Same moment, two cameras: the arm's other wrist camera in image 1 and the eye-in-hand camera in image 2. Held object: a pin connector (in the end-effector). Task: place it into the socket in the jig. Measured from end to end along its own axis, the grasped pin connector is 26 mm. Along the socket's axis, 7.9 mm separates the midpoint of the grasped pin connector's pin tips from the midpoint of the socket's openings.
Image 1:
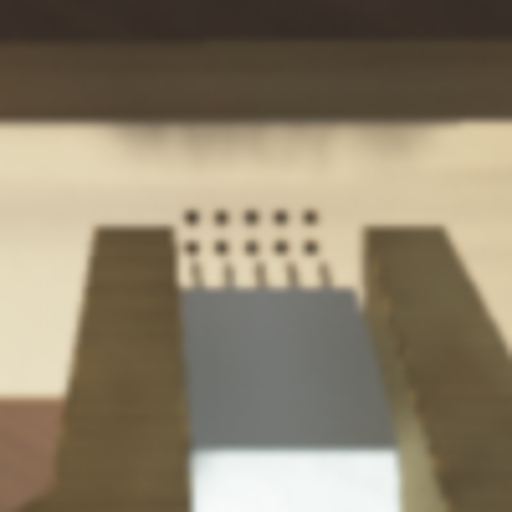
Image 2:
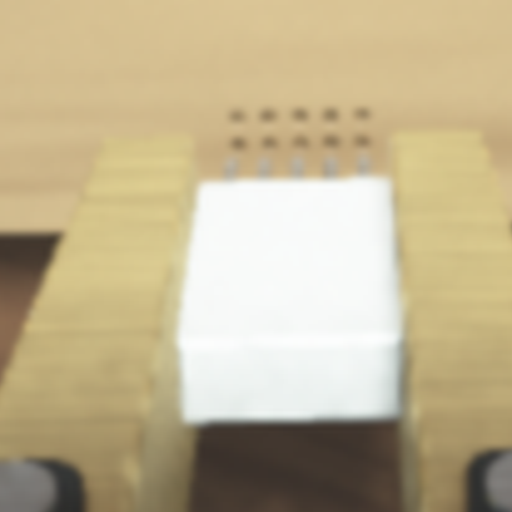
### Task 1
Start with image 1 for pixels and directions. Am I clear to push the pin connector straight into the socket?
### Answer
Yes. It's lined up and straight, so push it straight in.
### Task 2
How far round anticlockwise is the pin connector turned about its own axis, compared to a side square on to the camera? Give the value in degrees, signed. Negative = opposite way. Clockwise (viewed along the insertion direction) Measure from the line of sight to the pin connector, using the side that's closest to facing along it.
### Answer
-9
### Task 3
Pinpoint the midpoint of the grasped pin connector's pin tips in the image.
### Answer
(259, 283)
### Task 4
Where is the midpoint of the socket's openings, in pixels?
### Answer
(251, 232)
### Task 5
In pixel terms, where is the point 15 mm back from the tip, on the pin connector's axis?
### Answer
(277, 396)
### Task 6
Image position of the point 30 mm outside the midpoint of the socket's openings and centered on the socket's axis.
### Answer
(288, 458)
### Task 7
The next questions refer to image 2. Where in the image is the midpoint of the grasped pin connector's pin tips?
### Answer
(298, 176)
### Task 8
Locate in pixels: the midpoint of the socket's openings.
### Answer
(300, 130)
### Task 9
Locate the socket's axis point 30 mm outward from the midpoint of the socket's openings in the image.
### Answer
(291, 348)
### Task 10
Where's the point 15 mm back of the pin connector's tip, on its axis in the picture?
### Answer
(294, 284)
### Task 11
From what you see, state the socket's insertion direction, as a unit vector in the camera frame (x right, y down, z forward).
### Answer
[-0.01, -0.36, 0.93]
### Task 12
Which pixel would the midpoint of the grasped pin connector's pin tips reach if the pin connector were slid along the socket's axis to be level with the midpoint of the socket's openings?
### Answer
(300, 129)
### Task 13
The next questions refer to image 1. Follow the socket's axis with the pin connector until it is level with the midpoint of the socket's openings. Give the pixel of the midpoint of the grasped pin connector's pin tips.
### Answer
(251, 234)
